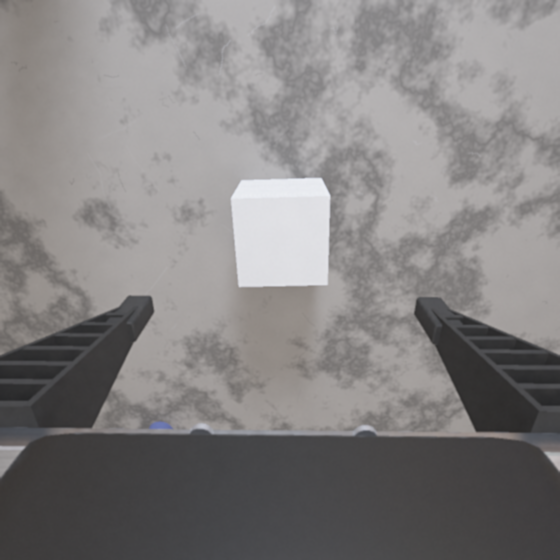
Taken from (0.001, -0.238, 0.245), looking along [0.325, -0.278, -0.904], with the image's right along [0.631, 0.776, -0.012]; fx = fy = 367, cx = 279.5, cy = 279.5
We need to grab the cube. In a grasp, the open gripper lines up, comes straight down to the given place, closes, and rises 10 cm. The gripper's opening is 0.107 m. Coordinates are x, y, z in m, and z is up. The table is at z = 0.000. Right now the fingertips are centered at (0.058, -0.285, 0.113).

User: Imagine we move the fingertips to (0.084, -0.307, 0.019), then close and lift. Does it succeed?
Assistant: No

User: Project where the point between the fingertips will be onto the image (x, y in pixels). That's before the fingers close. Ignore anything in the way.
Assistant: (283, 280)

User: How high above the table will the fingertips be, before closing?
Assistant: 0.019 m

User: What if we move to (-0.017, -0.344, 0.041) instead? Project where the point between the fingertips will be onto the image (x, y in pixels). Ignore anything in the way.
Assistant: (120, 210)

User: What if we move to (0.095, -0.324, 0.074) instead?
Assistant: (271, 352)

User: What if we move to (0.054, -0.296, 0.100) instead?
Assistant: (258, 299)

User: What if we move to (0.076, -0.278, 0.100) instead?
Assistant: (320, 310)

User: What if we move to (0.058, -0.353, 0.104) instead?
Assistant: (174, 372)

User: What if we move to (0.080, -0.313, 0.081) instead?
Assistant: (268, 331)

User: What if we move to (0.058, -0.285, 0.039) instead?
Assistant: (284, 244)

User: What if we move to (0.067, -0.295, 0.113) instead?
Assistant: (278, 332)
